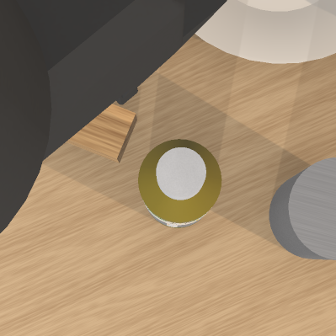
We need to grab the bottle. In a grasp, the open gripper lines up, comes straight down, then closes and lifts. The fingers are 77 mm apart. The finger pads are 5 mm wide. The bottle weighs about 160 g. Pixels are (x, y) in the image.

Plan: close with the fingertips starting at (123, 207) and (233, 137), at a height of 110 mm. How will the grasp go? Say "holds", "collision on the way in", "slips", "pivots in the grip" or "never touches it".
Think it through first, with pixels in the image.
Way in: clear.
The fingers overlap it by 20 mm from their tips.
Width at the pads: 27 mm
Once gripped, the pads press on it head-on.
Weight: about 160 g
Center of mass: (178, 186), 3 mm horizontally from the middle of where it's gripped
The pads can hold that.
Answer: holds
